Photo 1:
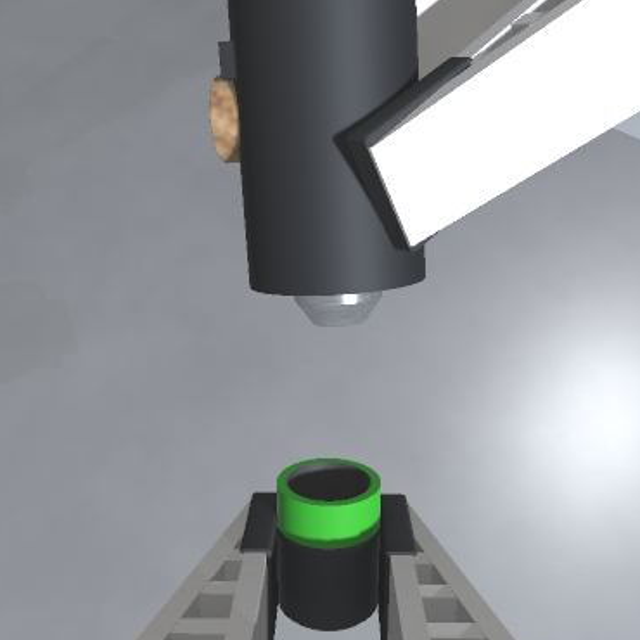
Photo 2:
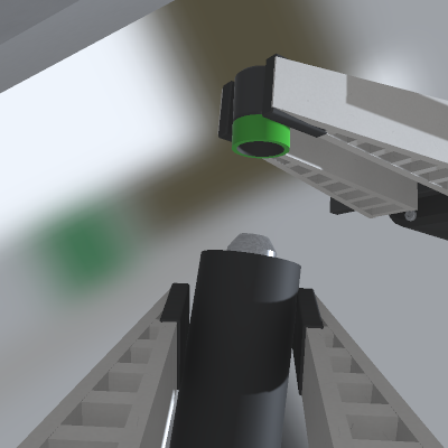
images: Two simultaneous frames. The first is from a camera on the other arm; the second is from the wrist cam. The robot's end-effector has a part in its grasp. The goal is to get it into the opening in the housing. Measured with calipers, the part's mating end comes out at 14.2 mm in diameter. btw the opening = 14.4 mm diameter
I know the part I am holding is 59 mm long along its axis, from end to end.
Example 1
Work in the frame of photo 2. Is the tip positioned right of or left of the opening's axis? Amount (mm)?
Left, 1.1 mm

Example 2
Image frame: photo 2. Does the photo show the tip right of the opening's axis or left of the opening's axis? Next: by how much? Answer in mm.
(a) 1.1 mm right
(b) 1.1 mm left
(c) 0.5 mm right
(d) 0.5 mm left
b

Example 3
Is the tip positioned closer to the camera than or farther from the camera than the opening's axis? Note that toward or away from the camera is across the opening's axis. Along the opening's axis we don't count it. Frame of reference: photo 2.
Closer

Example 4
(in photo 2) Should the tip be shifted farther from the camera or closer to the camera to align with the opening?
Farther

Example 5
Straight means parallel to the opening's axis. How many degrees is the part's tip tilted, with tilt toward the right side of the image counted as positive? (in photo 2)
5.9°

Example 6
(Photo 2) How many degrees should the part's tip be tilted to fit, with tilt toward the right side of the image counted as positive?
-5.9°
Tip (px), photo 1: (339, 321)
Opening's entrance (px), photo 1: (328, 480)
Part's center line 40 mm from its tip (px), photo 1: (325, 64)
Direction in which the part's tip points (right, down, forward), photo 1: [0.06, 0.98, 0.20]
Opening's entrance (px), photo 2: (260, 149)
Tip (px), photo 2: (254, 236)
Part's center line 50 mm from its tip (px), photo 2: (228, 425)
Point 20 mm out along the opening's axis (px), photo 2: (258, 214)
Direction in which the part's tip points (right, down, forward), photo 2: [0.15, -0.95, 0.26]
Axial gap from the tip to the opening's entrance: 27.2 mm
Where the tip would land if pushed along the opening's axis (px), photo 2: (257, 146)
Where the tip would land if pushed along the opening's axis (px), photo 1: (338, 473)
